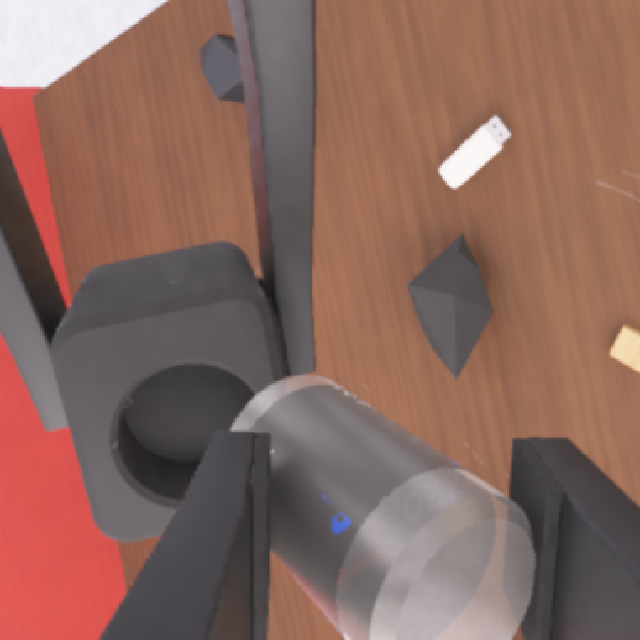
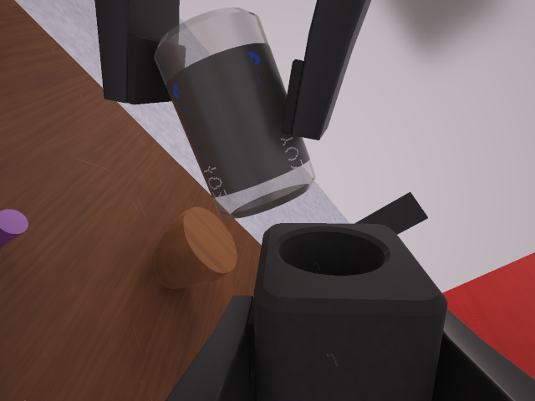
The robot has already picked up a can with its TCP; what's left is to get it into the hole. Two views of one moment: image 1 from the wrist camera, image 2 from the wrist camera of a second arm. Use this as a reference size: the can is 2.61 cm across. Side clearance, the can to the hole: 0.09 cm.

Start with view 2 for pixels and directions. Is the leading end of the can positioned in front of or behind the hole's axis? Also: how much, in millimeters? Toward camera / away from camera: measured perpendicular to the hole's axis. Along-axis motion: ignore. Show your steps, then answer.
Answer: View 2: leading end at [269, 200], hole at [330, 247]
View 1: leading end at [286, 443], hole at [192, 436]
Let g be the gap along the axis, d the offset away from view 2's camera, and s the offset to the right in view 2
s ≈ -16.0 mm
In view 2 it looks 10.7 mm out along the axis: 0.91 g + 0.42 d + 0.04 s = 10.7
In view 1 it looks 2.5 mm out along the axis: 0.45 g + 0.89 d + 0.1 s = 2.5
Solving: g = 13.5 mm, d = -2.2 mm
So: In front, 2.2 mm
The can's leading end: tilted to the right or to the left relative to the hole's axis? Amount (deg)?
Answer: Right, 21°
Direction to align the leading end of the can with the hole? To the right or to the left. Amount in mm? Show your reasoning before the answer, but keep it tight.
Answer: Leading end at [269, 200], hole at [330, 247]
Gap along the axis ≈ 13.5 mm
Pushed straight in, it lands at [270, 248]
Its miss has a component of 60.5 px to the left
Scale that way ≈ 3.78 px/mm
Offset = 60.5 / 3.78 = 16.0 mm
So: Right, 16.0 mm
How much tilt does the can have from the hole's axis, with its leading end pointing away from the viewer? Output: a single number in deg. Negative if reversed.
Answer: -5
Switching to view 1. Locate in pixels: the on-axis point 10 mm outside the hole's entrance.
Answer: [193, 463]
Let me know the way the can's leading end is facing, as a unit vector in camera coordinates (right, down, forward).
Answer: [-0.48, -0.20, 0.86]
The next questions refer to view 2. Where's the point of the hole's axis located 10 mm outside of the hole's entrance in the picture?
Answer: [332, 211]
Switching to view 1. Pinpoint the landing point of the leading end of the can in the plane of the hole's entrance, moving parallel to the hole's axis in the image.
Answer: [275, 409]
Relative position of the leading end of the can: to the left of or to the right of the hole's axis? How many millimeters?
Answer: Right, 16.1 mm
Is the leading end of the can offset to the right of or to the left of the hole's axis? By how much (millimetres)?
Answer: Right, 16.1 mm
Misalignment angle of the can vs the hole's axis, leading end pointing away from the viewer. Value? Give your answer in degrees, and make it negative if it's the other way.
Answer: -5
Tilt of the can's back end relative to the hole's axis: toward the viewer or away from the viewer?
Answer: Away
